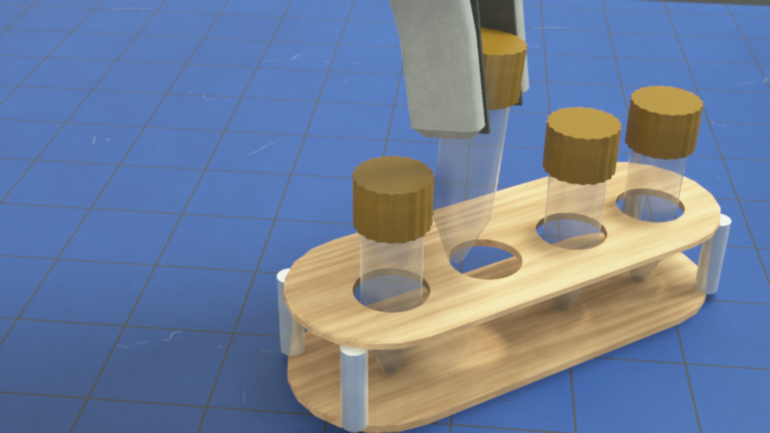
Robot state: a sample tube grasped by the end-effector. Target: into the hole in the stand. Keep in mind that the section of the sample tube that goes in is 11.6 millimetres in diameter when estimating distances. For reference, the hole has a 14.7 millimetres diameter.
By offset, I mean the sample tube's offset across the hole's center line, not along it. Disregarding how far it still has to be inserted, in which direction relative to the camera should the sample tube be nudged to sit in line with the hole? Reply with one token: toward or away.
away
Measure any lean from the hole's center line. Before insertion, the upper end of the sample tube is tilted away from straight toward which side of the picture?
Right
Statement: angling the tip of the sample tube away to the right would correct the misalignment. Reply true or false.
true
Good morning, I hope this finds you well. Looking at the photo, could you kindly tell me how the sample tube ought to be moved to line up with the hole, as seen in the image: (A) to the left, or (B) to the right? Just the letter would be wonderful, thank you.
B
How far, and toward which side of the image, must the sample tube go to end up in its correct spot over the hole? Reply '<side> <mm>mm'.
right 6mm
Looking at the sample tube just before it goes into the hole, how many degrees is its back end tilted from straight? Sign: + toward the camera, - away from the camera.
-3°
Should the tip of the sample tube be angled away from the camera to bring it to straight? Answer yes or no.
yes
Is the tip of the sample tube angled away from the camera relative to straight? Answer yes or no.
no
